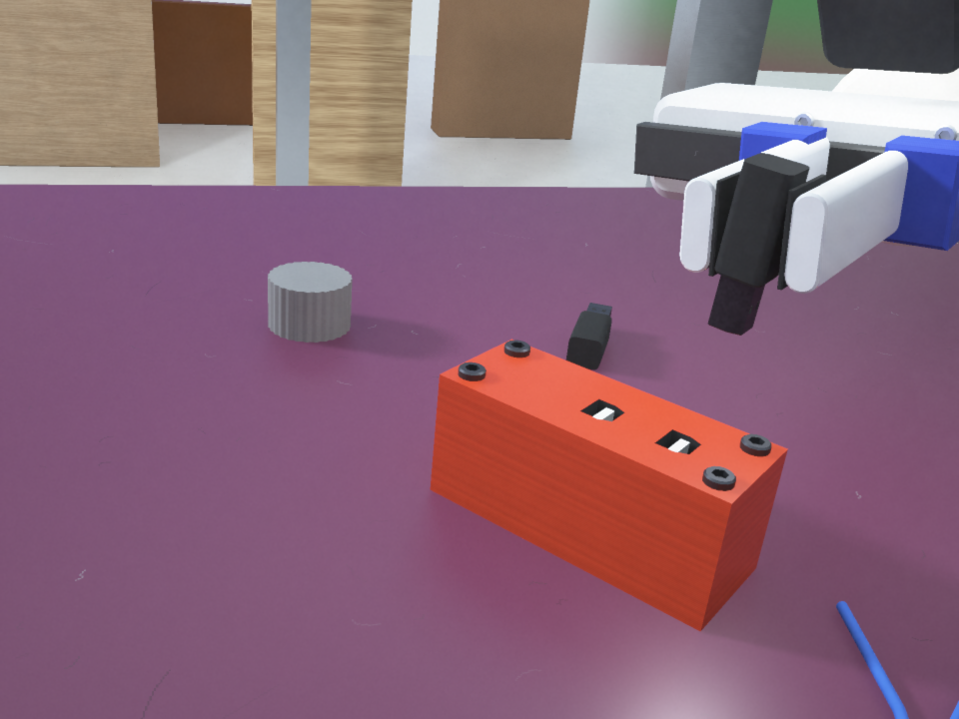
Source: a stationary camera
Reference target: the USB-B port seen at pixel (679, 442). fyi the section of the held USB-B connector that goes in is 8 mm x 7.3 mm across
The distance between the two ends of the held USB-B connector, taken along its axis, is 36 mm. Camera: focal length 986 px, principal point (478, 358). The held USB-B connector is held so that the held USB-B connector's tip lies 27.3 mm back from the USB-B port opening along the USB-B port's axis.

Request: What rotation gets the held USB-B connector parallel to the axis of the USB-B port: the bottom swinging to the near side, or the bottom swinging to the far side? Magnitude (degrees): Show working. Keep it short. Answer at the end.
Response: If it were straight, the held USB-B connector would be seen about 68° from end-on
It's seen about 66° from end-on
Its top leans 68 - 66 = 2° to the near side, so its bottom points to the far side
Answer: near side, 2 degrees
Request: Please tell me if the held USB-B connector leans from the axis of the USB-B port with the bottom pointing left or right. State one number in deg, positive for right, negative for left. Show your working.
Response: Bottom at (731, 325)
30 mm back along its center line: (769, 190)
If it were straight, that would be at (761, 187)
The difference has a component of 7.9 px right
At about 5.24 px/mm, that's 7.9 / 5.24 = 1.5 mm
Its top leans asin(1.5 / 30) = 3° that way, so its bottom points left
Answer: -3
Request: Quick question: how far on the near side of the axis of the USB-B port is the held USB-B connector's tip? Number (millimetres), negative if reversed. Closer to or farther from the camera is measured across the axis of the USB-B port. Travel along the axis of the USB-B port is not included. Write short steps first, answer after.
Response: Bottom at (731, 325), USB-B port at (679, 442)
Gap along the axis ≈ 27.3 mm
Pushed straight in, it lands at (706, 437)
Its miss has a component of 11.3 px to the far side
Scale that way ≈ 2.16 px/mm
Offset = 11.3 / 2.16 = 5.2 mm
Answer: -5.2
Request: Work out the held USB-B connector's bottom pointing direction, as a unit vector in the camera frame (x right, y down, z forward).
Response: [-0.13, 0.87, 0.48]
